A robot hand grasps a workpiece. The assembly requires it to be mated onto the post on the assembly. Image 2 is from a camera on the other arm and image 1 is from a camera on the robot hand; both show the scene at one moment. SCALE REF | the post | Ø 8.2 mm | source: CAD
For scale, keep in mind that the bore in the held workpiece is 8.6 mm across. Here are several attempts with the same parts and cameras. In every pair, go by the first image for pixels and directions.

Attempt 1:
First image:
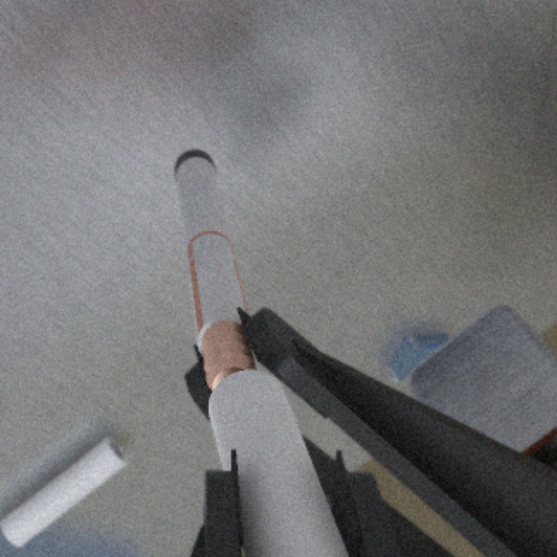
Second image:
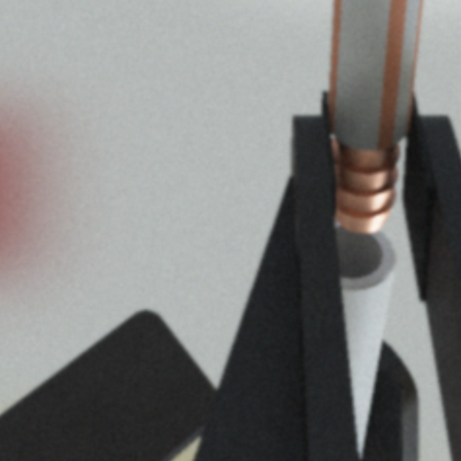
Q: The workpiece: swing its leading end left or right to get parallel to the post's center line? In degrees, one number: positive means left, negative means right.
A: -3

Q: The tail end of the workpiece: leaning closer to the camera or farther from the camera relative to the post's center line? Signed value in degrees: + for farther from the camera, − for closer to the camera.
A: 0
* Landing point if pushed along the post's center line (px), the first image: (243, 384)
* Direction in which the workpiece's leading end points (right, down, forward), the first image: [-0.06, -0.41, 0.91]

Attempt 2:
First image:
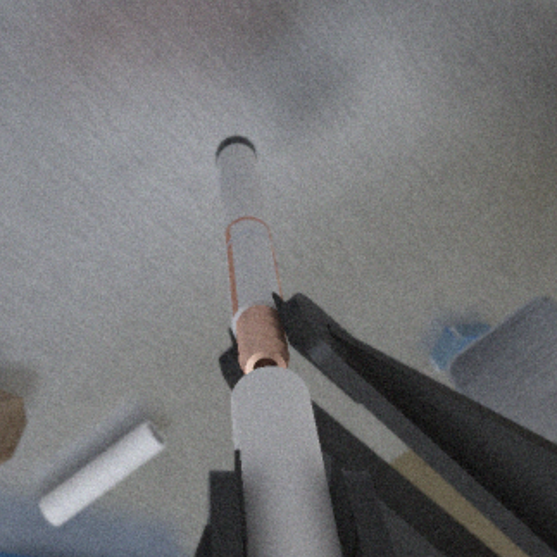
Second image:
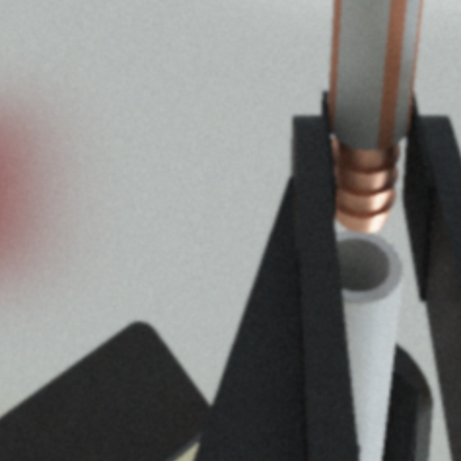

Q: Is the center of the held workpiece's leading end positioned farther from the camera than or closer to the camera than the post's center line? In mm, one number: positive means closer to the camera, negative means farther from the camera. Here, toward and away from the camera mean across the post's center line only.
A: 0.0

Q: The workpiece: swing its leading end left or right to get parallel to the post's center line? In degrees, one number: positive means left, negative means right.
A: 0

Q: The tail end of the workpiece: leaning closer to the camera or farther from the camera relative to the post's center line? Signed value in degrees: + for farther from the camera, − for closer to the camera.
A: 0
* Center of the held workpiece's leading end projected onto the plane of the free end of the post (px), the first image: (265, 368)
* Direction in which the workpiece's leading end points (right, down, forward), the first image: [0.04, -0.44, 0.90]

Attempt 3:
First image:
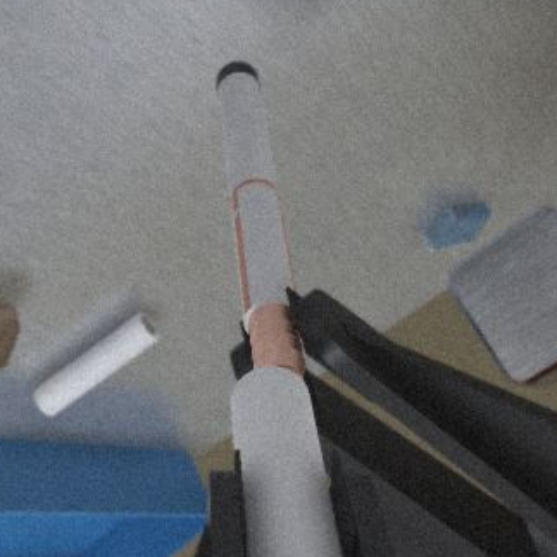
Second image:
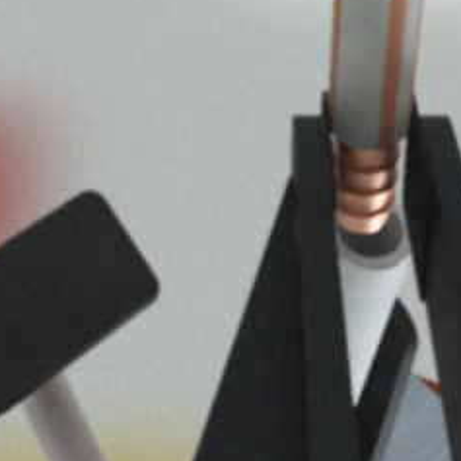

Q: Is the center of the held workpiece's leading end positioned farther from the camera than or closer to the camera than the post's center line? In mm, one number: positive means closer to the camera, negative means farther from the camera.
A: 0.4

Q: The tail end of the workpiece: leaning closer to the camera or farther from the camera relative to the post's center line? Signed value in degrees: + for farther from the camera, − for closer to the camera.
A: -10
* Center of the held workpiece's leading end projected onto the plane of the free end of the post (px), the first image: (267, 380)
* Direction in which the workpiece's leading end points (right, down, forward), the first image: [0.04, -0.44, 0.90]
